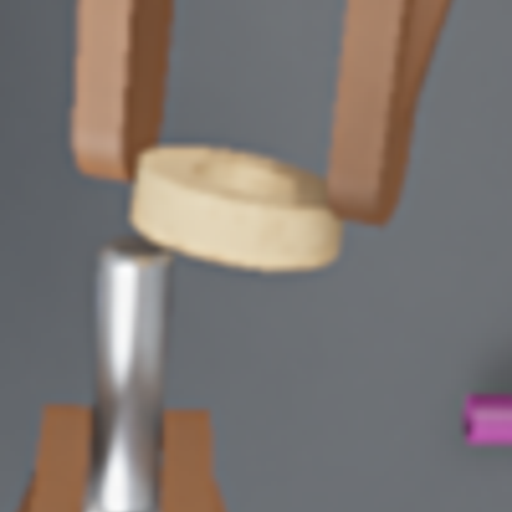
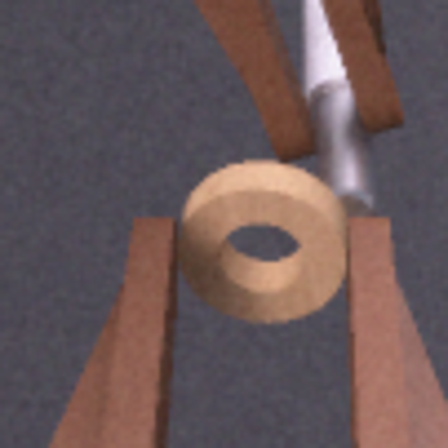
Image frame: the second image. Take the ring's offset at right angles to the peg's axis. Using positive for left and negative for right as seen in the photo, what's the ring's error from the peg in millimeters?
+8.3 mm
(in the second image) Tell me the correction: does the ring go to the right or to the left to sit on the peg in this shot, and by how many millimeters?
To the right, 8.3 millimeters
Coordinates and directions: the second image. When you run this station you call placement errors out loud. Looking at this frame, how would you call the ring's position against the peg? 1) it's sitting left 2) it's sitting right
1
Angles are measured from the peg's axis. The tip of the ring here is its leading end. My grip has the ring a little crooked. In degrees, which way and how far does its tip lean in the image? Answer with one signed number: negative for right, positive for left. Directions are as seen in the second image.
-5°
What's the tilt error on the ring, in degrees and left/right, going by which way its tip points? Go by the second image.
5° right
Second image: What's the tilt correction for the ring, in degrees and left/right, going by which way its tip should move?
5° left
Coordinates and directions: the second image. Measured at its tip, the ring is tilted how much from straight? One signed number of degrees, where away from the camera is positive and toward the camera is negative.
-8°
